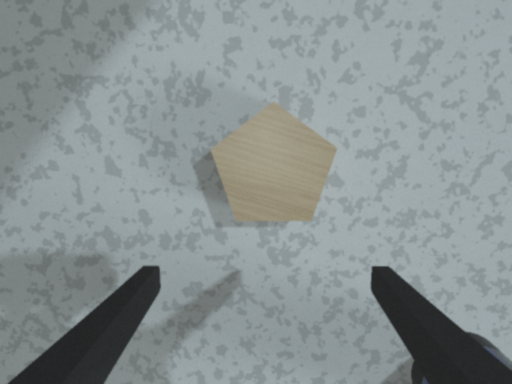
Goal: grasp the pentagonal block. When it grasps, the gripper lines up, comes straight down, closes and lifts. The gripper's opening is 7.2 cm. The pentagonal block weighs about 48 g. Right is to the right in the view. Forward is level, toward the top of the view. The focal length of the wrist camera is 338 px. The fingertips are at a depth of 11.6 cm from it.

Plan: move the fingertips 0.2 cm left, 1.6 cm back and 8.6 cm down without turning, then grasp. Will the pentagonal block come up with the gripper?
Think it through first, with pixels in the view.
Open fingertips: (202, 239) and (322, 239)
Their height above the table: 1.2 cm
Way in: clear.
Between the pads: nothing. They close 1.1 cm to the side of it.
Answer: No.

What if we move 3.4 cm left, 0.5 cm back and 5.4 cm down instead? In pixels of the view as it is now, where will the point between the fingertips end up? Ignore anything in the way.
(197, 238)

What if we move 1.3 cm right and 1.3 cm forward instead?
(303, 240)
